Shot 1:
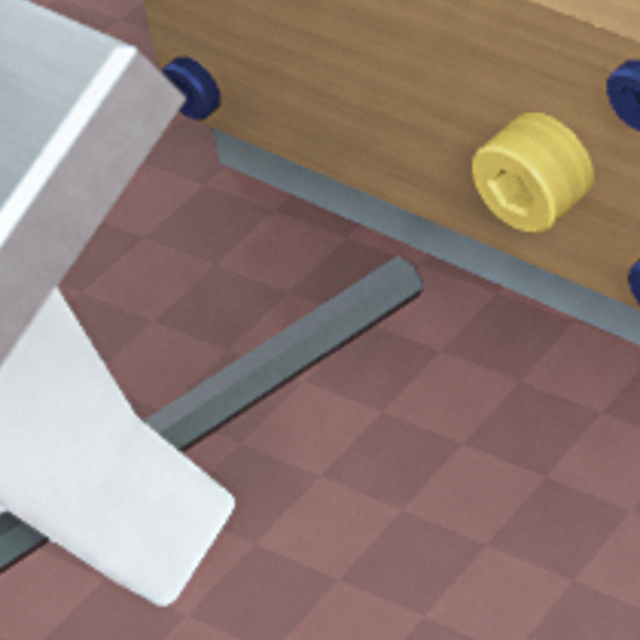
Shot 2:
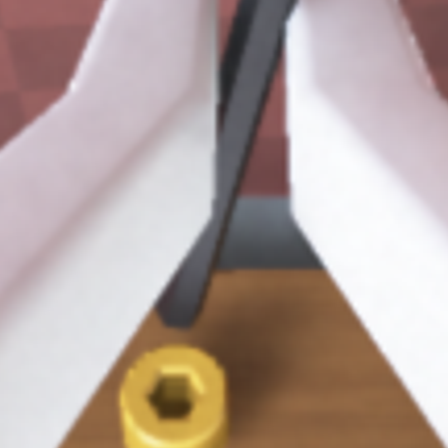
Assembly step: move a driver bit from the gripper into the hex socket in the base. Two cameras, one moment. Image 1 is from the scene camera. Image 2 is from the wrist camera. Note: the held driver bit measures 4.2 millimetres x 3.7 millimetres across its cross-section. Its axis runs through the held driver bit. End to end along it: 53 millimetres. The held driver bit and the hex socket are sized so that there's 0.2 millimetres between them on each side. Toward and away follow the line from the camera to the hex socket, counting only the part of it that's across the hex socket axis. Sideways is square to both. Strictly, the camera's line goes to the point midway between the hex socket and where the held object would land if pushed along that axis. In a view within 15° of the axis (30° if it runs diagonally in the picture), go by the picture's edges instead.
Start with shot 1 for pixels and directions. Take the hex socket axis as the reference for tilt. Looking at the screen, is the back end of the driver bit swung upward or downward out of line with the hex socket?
upward

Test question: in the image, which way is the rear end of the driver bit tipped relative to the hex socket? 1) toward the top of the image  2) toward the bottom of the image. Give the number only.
1

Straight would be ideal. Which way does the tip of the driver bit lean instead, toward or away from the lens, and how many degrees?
Toward the lens, 8°
